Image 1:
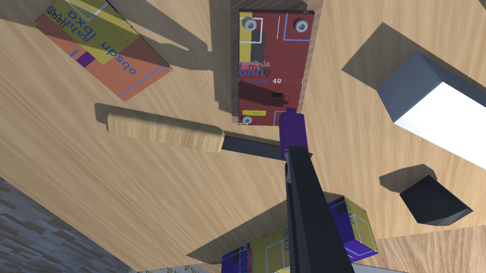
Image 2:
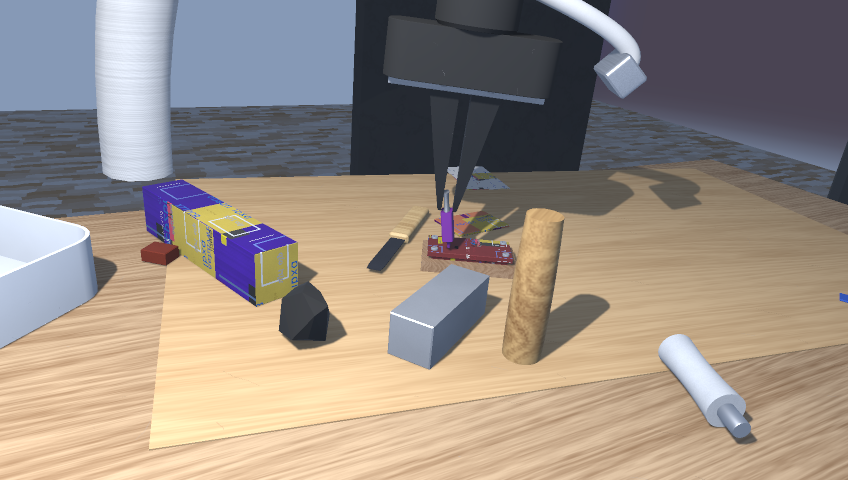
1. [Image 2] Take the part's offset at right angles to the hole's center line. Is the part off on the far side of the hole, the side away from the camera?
No
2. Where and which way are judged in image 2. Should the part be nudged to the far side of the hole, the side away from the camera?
Yes
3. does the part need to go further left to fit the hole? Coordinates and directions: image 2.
no
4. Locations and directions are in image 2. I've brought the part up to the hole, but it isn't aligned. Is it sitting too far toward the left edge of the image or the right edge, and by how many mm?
The left edge, 7 mm
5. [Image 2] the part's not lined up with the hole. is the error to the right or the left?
to the left
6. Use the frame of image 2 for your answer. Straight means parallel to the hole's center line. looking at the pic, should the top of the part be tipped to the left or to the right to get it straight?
right
